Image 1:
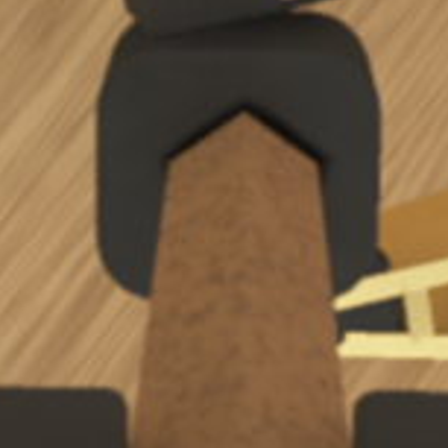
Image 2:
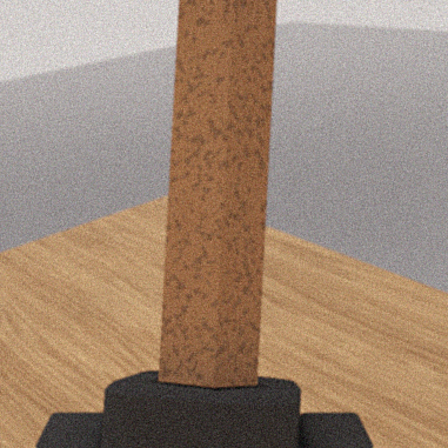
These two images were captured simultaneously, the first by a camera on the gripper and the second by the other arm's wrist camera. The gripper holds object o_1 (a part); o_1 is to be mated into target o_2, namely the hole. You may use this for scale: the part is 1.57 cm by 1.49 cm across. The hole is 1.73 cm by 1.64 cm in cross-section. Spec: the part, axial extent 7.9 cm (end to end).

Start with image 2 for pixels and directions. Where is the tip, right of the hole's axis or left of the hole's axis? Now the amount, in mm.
0.3 mm left

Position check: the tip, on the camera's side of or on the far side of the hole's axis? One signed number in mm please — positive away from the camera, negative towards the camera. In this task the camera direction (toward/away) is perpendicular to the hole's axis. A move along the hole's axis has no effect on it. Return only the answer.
0.4
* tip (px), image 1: (243, 186)
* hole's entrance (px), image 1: (245, 183)
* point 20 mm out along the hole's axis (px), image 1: (245, 247)
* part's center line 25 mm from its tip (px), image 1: (242, 269)
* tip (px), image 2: (206, 380)
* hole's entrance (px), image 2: (207, 382)
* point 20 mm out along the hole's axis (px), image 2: (214, 257)
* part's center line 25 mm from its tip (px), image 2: (214, 225)
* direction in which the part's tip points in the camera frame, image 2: [-0.05, 1.00, -0.01]
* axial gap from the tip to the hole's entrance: 0.1 mm
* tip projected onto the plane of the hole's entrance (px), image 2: (206, 381)
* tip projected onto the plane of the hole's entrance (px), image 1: (243, 185)

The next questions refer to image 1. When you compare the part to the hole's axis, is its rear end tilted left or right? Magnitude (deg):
0°

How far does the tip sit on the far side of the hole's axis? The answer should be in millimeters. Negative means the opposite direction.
0.3
